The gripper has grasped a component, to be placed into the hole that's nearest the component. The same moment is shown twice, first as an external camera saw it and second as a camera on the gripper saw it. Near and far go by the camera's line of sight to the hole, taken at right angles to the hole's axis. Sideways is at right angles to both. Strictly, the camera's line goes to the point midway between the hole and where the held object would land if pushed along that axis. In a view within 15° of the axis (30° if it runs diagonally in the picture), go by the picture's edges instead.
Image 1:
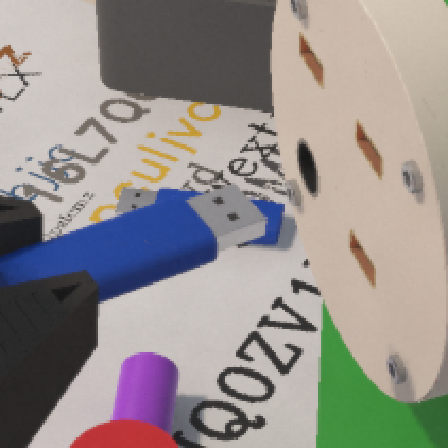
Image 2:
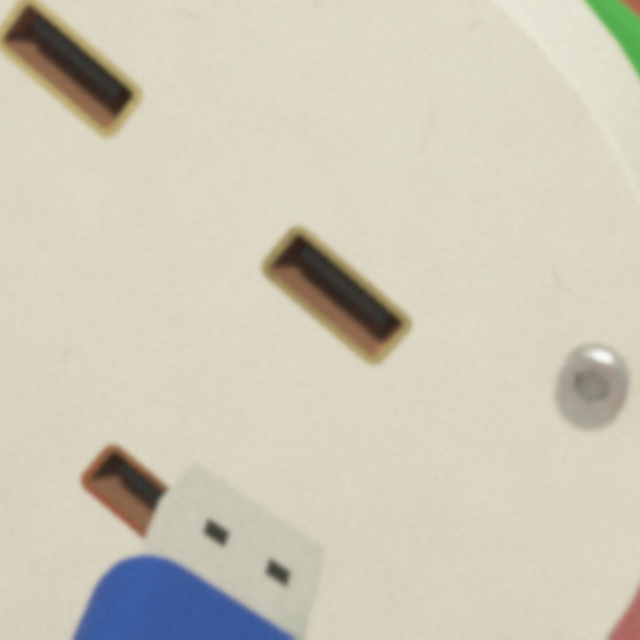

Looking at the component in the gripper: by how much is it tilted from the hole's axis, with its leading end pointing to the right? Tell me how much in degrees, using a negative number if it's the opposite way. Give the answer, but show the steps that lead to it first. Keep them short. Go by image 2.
Leading end at x=244, y=523
10 mm back along its center line: x=215, y=614
If it were straight, that would be at x=187, y=603
The difference has a component of 29.1 px to the right
At about 14.73 px/mm, that's 29.1 / 14.73 = 2.0 mm
Its rear end leans asin(2.0 / 10) = 12° that way, so its leading end points to the left
So: -12
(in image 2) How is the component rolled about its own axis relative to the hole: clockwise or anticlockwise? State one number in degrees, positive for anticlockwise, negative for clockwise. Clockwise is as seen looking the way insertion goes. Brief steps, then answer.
Across its leading end, its midline runs from x=177, y=479 to x=310, y=566
Matched to the hole, that would run from x=177, y=479 to x=310, y=566
So it's rolled about 0°
So: 0
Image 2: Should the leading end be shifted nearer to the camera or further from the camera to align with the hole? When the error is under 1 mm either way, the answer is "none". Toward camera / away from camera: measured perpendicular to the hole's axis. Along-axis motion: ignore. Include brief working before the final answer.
Image 2: leading end at x=244, y=523, hole at x=336, y=295
Image 1: leading end at x=250, y=208, hole at x=369, y=149
Let g be the gap along the axis, d the offset away from image 2's camera, and s the offset to the right in image 2
s ≈ 5.2 mm
In image 2 it looks 16.9 mm out along the axis: 0.52 g + 0.85 d - 0.03 s = 16.9
In image 1 it looks 25.3 mm out along the axis: 0.95 g + 0.21 d - 0.25 s = 25.3
Solving: g = 27.2 mm, d = 3.4 mm
So: Nearer
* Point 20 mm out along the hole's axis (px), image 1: x=276, y=172
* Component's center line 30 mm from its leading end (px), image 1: x=114, y=256
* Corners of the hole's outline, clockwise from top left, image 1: x=357, y=121, x=381, y=159, x=380, y=178, x=356, y=140
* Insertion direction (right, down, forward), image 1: [0.93, -0.23, 0.30]
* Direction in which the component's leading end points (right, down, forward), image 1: [0.83, -0.30, 0.47]
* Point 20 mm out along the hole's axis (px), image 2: x=248, y=403
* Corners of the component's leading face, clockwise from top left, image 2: x=194, y=459, x=328, y=546, x=292, y=586, x=159, y=500
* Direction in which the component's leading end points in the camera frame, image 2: [0.00, -0.32, 0.95]
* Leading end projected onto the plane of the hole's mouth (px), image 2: x=365, y=355
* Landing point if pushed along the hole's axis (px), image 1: x=379, y=176
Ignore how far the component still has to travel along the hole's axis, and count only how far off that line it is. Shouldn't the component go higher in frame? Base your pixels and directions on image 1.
Yes
